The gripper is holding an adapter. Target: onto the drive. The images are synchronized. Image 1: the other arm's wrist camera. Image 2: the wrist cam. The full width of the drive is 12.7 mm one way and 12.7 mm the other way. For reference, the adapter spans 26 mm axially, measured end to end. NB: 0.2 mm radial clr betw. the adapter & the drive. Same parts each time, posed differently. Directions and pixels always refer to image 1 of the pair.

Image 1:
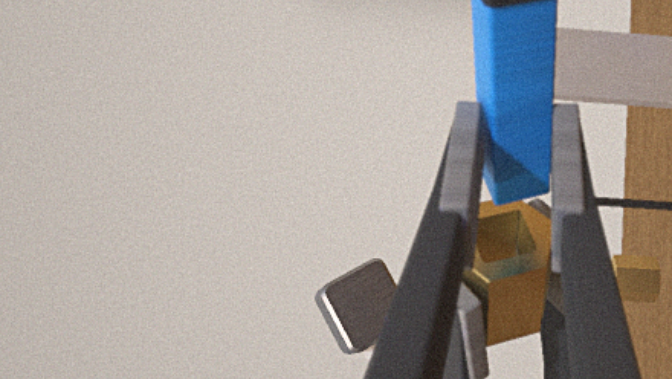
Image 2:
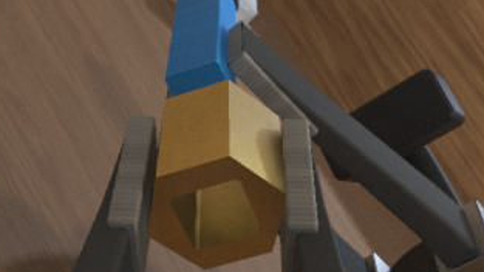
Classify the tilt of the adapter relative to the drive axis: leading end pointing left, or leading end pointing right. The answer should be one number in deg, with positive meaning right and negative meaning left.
2

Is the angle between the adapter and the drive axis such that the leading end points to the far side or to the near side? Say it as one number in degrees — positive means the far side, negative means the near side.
-1

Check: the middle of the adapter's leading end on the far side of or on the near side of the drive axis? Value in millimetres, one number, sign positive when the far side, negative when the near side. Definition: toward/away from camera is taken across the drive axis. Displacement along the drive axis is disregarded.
-2.7

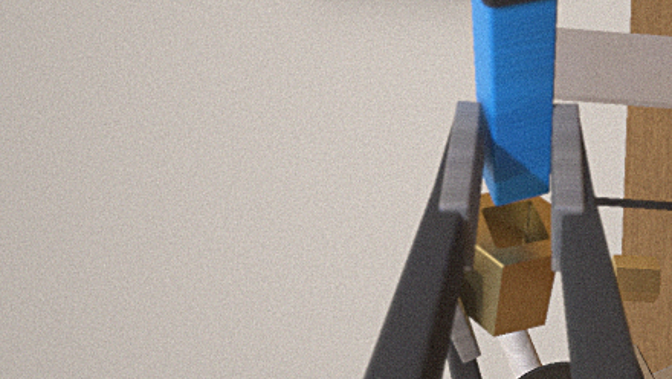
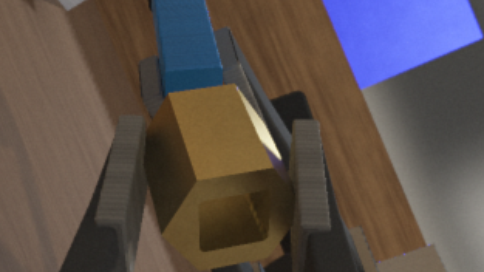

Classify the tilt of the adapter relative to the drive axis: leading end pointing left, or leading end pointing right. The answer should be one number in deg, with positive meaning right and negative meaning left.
6

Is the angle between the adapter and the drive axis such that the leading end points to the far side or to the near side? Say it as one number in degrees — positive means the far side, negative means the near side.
2

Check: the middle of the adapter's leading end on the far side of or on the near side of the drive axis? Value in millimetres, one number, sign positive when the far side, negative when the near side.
0.1

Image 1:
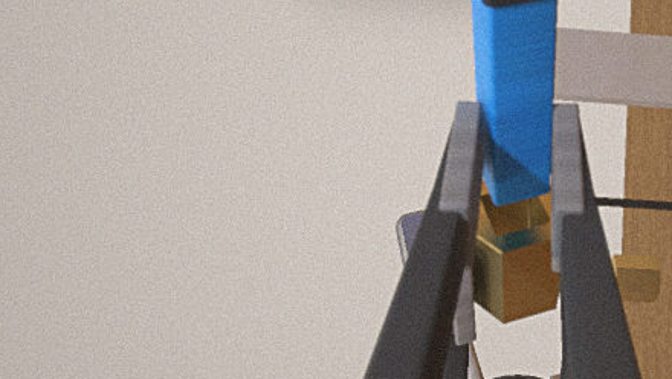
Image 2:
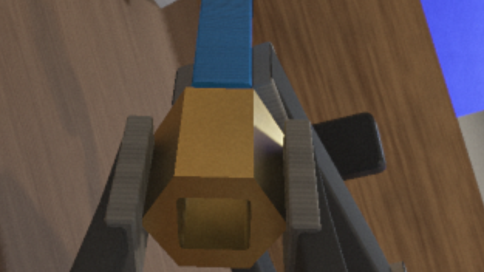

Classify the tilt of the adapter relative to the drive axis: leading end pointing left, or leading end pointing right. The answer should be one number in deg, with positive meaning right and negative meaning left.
0

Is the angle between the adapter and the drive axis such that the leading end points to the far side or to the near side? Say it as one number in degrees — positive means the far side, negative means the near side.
0

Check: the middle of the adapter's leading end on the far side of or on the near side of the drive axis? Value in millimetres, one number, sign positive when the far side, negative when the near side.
0.0
